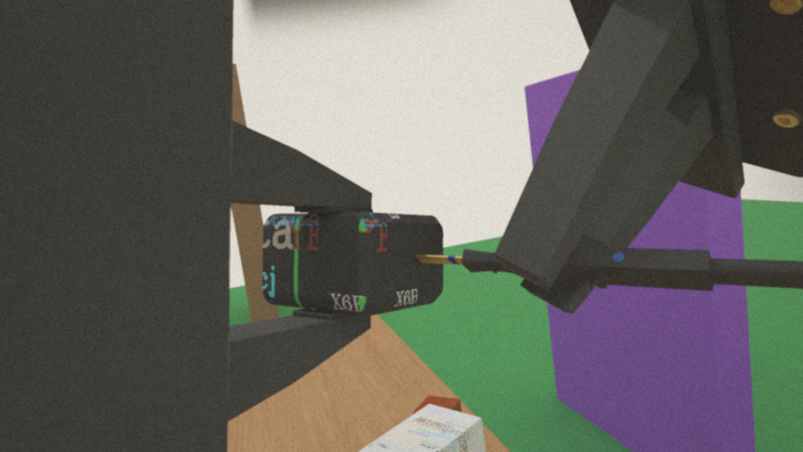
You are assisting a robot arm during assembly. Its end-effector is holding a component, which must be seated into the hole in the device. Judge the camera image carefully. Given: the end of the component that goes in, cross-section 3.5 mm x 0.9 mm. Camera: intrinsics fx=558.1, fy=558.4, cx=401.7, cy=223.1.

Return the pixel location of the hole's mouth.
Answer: (419, 259)
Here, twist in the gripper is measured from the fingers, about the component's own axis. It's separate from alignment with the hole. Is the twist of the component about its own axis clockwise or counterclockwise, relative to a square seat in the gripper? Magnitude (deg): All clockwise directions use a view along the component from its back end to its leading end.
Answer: Hard to tell from this view: probably between 24° clockwise and 7° counterclockwise. A closer look or another angle would help.
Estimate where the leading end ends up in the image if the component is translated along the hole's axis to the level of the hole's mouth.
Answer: (414, 258)
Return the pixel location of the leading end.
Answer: (419, 258)
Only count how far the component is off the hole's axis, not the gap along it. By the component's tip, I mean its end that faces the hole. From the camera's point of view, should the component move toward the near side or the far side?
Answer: Toward the far side.
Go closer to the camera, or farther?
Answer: Farther.
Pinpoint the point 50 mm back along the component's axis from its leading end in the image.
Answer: (649, 268)
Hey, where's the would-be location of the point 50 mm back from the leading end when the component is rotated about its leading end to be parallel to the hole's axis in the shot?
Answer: (649, 268)
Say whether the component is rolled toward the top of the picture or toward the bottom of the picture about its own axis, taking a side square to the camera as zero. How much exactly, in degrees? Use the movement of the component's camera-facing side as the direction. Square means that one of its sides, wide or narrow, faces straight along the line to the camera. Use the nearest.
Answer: Hard to tell from this view: somewhere between 48° up and 17° up. A closer look or another angle would help.
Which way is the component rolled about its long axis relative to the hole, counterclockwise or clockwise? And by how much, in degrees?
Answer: Unclear from this view: probably between 40° clockwise and 10° clockwise. I'd look again from closer, or from another side.
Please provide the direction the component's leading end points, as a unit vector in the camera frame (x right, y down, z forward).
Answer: [-0.83, 0.00, 0.56]
